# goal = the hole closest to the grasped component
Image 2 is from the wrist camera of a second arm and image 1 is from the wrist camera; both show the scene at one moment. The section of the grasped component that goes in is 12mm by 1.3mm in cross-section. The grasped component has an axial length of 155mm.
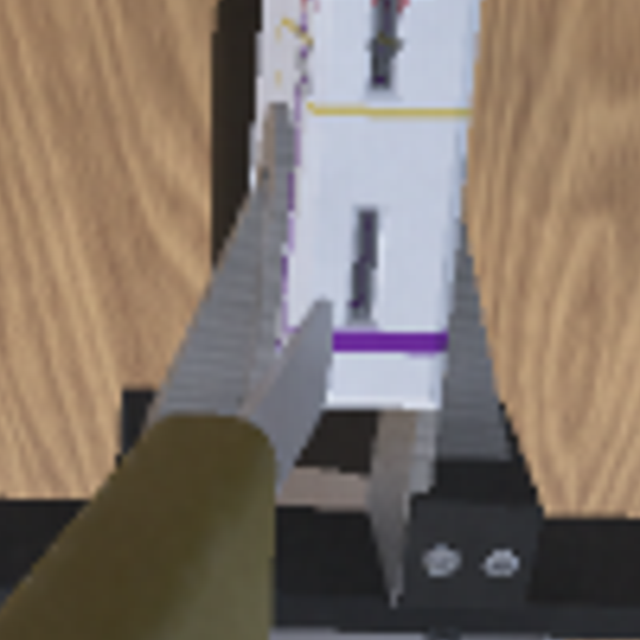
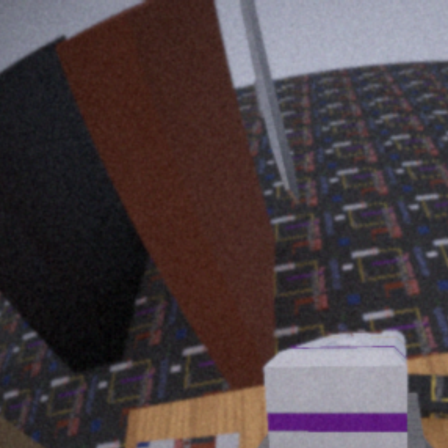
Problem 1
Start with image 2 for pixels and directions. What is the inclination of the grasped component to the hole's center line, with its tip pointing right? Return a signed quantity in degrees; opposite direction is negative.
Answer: 14.8
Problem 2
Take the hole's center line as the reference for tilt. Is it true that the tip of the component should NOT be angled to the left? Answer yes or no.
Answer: no
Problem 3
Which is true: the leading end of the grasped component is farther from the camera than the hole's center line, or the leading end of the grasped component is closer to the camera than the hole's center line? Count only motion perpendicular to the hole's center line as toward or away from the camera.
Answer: closer
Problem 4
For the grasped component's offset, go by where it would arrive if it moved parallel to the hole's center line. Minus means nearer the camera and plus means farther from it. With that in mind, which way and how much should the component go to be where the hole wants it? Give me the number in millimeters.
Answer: +1.9 mm
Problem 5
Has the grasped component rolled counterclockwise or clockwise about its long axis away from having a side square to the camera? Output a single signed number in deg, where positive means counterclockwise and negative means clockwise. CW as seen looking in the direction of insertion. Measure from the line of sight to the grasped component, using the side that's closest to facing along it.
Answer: -7.9
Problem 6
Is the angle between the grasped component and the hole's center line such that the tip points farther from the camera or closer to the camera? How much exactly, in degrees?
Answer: 3.3° closer
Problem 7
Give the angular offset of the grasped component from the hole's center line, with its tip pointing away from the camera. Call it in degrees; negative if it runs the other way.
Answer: -3.3
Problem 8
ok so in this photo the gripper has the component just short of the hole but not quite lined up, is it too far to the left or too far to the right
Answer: too far to the left
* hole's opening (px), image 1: (366, 265)
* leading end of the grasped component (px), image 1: (329, 339)
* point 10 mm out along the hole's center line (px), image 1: (379, 282)
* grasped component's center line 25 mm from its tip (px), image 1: (297, 392)
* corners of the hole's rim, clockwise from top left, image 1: (359, 208), (382, 208), (372, 320), (349, 320)
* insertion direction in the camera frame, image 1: [0.00, -0.34, 0.94]
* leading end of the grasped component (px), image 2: (293, 196)
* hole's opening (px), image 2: (341, 343)
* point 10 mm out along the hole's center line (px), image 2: (340, 284)
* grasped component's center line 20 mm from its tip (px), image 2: (269, 100)
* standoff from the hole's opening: 24.9 mm
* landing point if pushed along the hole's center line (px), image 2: (294, 345)
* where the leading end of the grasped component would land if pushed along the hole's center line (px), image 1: (300, 291)
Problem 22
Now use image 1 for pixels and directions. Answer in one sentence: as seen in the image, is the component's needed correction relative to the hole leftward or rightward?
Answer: Its needed correction is rightward.
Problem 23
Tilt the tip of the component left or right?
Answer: Left
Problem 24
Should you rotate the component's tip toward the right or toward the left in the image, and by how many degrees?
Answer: Toward the left, 15.2°
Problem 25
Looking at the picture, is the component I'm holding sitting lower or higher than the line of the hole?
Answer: lower
